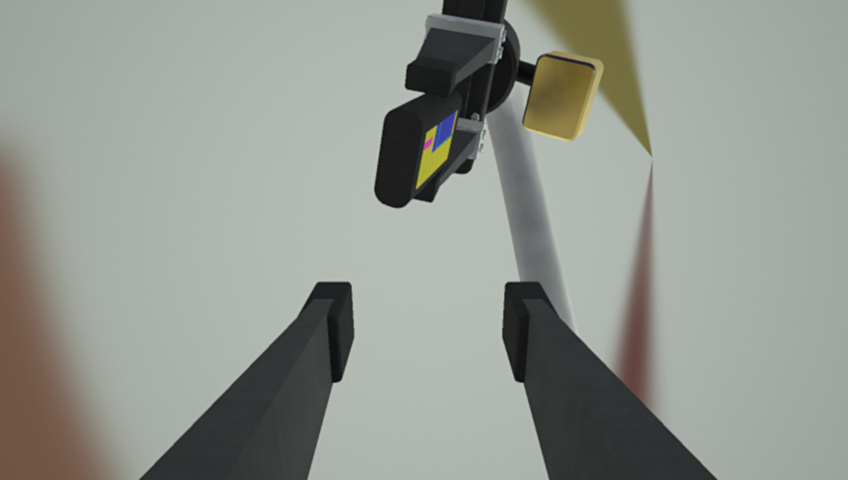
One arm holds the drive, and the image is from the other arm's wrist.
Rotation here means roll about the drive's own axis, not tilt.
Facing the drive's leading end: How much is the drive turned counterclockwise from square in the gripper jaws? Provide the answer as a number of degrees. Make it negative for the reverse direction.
-3
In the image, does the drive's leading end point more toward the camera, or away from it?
toward
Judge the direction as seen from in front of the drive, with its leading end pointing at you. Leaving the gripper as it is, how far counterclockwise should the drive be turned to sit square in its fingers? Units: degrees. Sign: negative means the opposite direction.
3
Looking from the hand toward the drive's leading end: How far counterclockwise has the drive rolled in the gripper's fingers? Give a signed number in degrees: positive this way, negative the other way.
3
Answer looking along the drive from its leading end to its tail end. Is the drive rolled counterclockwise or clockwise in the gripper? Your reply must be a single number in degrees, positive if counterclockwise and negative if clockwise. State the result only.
-3
